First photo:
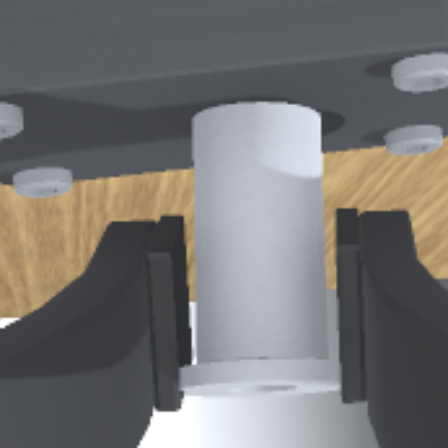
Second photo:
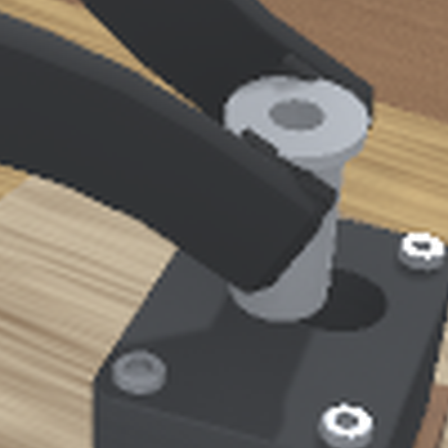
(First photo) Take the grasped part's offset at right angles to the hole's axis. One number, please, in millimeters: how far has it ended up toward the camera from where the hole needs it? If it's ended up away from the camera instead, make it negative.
+7.3 mm
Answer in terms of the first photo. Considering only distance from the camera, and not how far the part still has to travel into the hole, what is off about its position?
It is too close to the camera
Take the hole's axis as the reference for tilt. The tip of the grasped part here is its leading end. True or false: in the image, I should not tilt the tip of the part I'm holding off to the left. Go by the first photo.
False
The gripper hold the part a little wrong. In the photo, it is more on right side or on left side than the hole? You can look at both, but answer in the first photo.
Left side
